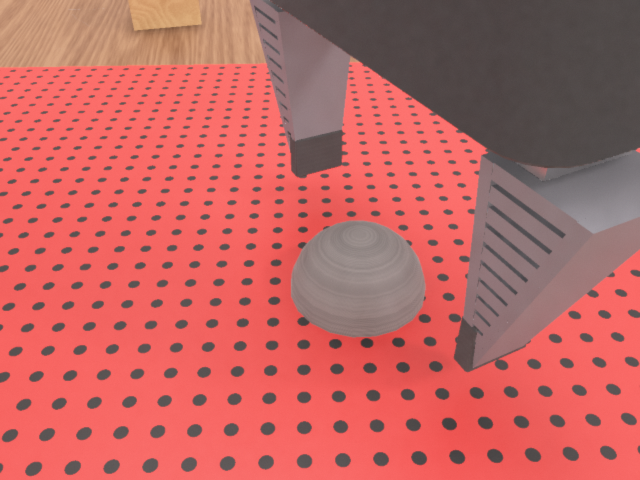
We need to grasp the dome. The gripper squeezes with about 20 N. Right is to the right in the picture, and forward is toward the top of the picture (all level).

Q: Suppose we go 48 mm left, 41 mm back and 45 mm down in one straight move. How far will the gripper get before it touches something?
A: About 24 mm
